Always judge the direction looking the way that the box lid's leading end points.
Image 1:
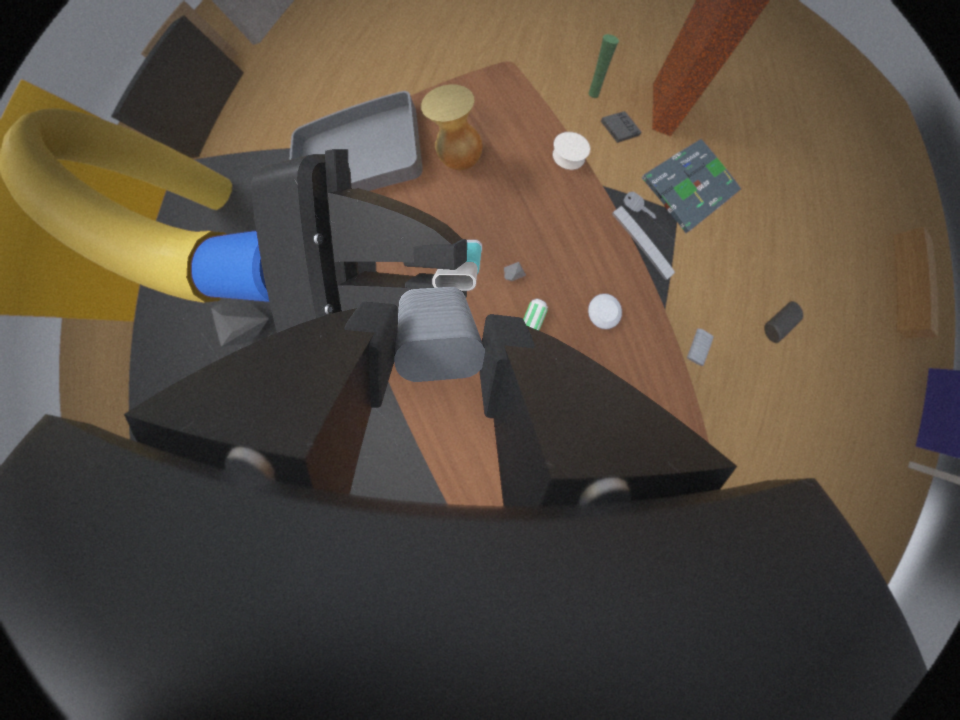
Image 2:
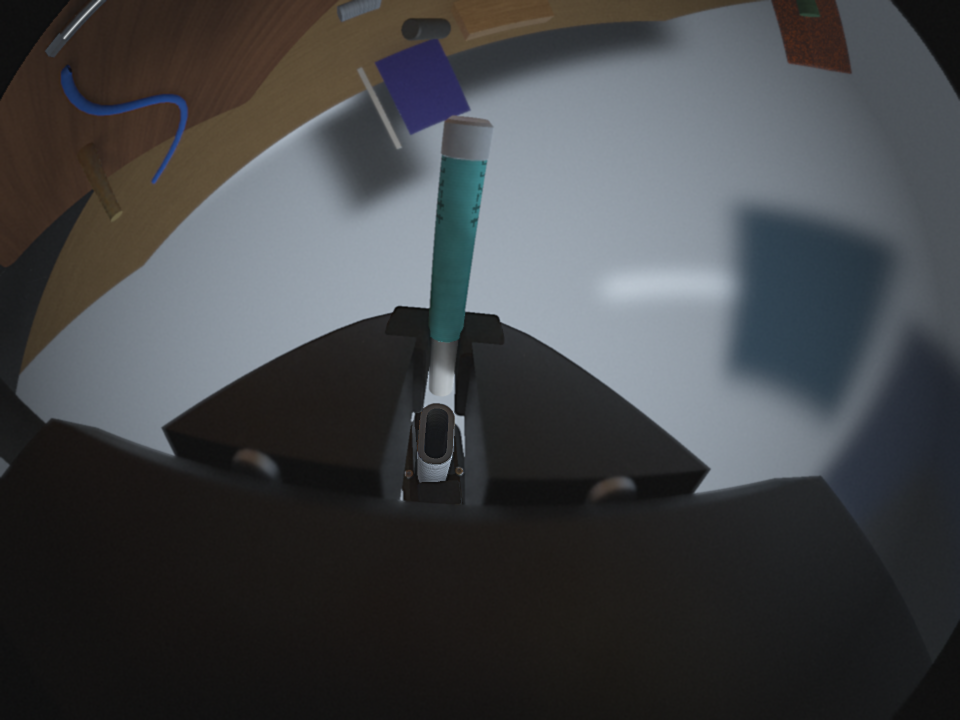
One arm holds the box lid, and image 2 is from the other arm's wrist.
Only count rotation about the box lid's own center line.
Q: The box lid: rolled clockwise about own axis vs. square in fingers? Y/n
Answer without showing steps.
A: no
